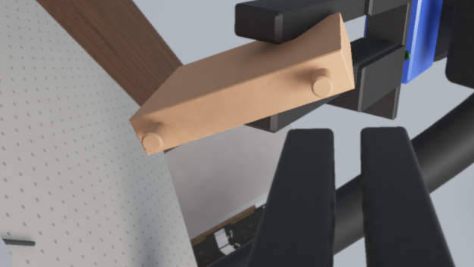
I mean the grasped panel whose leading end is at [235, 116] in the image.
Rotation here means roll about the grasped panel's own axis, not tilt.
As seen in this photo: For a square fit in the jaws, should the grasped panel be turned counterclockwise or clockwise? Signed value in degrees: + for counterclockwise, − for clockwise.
-24
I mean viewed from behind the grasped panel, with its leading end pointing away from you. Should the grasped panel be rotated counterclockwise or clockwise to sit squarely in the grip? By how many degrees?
counterclockwise, 24 deg
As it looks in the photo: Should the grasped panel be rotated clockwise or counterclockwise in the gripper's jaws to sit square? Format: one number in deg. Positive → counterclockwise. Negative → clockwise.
-24
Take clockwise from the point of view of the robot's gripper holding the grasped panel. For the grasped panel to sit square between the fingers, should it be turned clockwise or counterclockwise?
counterclockwise
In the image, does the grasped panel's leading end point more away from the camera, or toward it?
toward
